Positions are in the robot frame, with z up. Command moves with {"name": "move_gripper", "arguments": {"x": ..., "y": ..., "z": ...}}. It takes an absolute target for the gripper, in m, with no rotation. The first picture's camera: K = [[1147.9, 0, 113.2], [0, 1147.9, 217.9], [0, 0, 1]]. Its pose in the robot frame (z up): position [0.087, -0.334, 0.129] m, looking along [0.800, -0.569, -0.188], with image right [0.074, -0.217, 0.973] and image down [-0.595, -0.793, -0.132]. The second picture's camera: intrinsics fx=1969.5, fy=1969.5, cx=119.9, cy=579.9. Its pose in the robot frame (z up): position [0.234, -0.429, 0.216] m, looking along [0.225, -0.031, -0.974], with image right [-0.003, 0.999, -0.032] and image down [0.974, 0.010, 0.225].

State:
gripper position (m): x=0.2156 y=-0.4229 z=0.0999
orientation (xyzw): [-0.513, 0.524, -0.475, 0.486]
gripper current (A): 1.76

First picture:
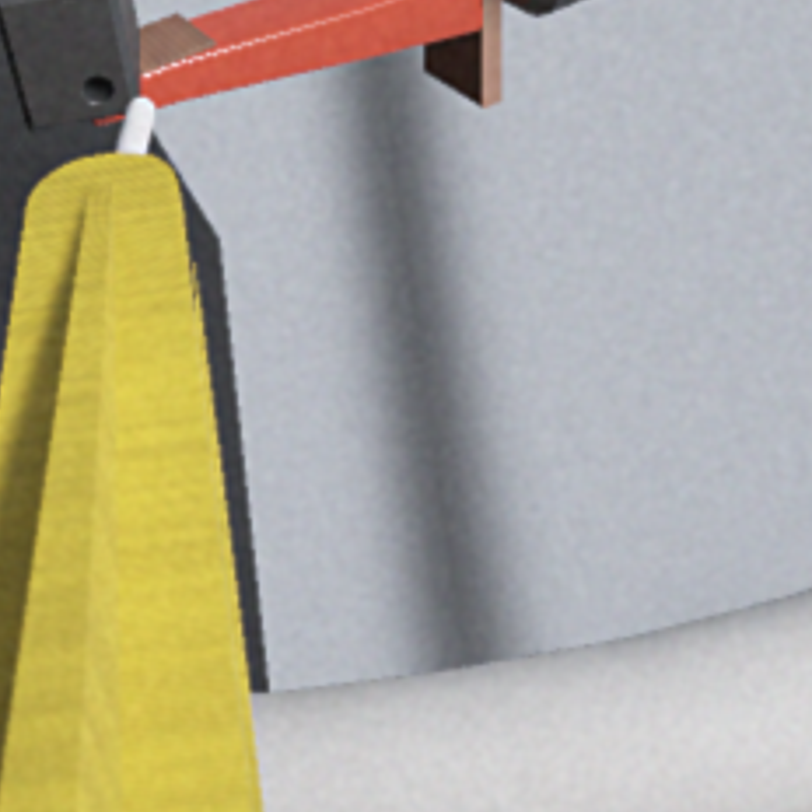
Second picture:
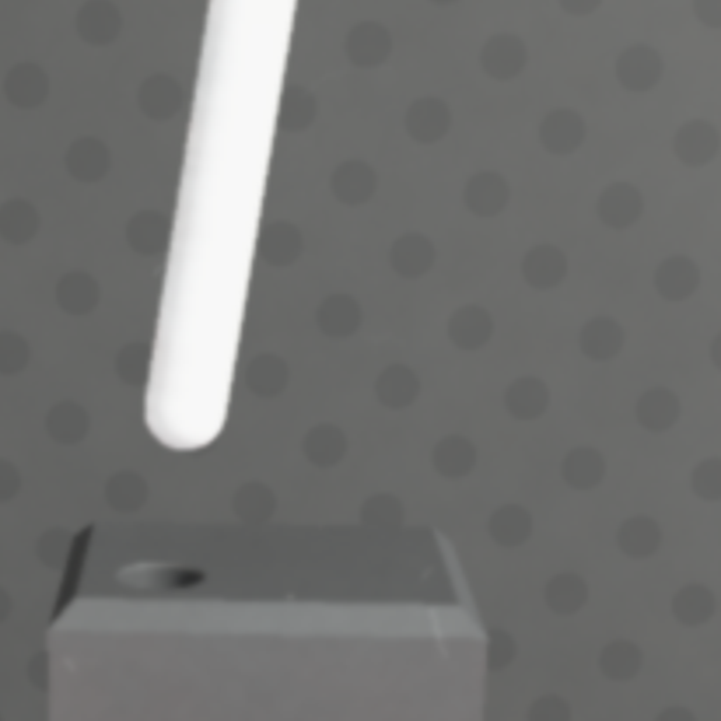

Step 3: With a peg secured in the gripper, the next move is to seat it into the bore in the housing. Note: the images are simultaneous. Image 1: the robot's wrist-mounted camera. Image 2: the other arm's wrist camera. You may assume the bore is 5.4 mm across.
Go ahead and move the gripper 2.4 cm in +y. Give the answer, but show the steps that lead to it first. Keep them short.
Now at x=0.2156 y=-0.4229 z=0.0999
Move by x=0.0000 y=0.0240 z=0.0000
x: 0.2156 + 0.0000 = 0.2156
y: -0.4229 + 0.0240 = -0.3989
z: 0.0999 + 0.0000 = 0.0999
So: {"name": "move_gripper", "arguments": {"x": 0.2156, "y": -0.3989, "z": 0.0999}}
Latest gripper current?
1.76 A
